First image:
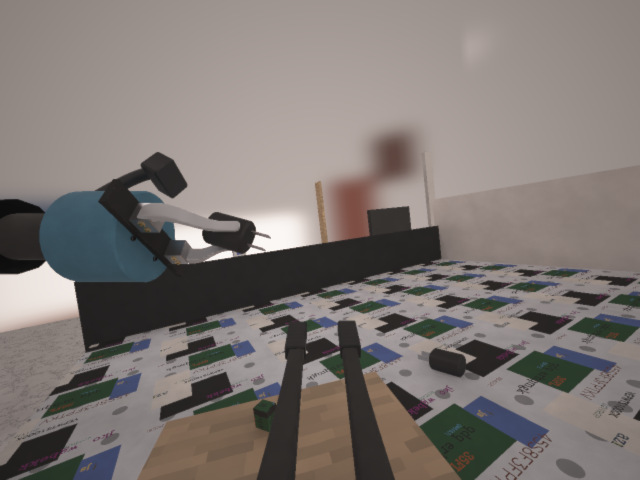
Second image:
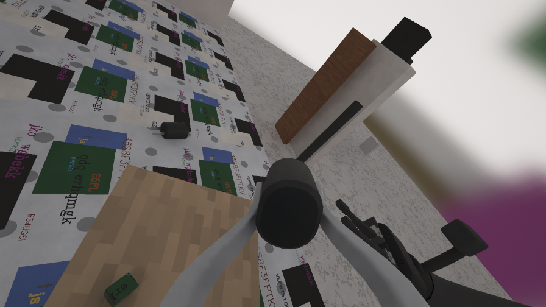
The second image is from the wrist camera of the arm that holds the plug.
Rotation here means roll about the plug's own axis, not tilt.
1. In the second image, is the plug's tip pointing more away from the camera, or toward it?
away

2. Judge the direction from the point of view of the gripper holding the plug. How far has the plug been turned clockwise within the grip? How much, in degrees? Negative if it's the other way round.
15

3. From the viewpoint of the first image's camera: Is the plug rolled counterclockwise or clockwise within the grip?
counterclockwise

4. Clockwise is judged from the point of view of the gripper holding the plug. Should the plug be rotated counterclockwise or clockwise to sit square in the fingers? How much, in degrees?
counterclockwise, 15°

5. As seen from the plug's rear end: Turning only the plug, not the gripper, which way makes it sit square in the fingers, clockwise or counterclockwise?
counterclockwise
